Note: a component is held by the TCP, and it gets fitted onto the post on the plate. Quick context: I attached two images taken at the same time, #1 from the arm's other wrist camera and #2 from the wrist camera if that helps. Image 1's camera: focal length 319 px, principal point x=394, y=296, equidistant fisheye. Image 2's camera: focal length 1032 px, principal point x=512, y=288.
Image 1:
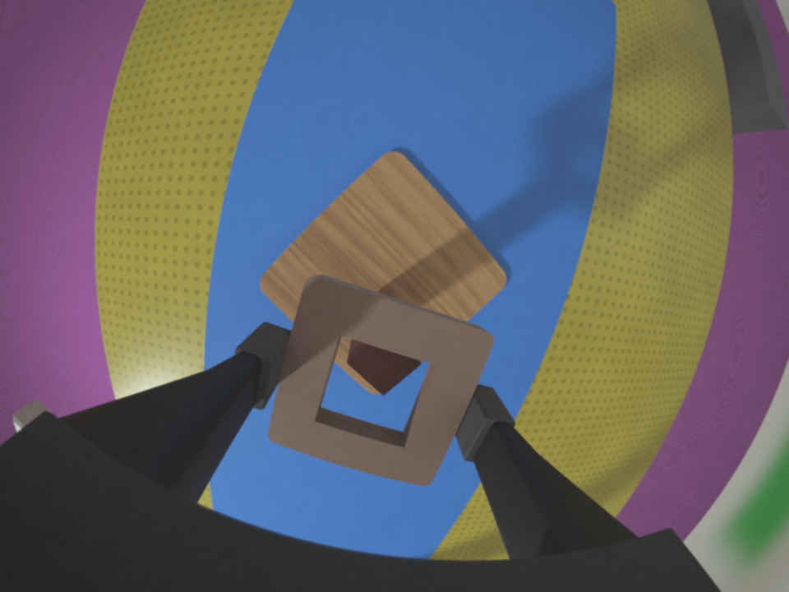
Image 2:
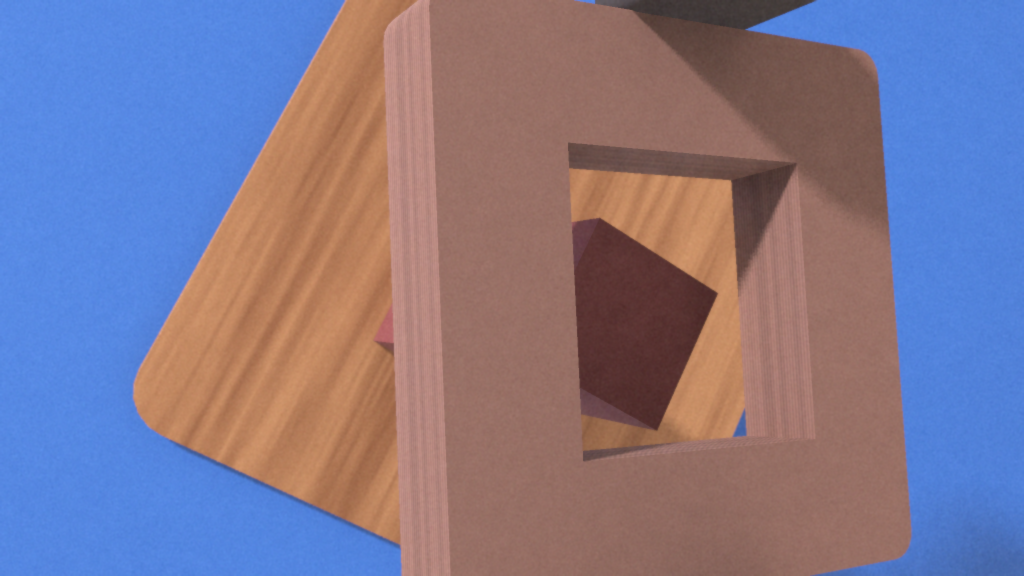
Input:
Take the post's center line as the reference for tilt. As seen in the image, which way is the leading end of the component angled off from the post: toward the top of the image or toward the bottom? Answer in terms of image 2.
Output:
bottom
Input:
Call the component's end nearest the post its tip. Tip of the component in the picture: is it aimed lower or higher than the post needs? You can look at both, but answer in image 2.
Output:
lower
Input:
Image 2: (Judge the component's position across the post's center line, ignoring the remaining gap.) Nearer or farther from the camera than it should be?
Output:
nearer
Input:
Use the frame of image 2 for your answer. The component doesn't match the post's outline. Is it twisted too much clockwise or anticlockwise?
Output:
anticlockwise
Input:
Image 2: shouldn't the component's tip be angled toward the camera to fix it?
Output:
no
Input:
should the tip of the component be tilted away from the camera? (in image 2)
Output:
yes
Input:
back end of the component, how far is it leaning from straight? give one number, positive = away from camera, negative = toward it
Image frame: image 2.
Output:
+7°
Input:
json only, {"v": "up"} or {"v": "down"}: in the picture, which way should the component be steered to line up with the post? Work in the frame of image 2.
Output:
{"v": "down"}
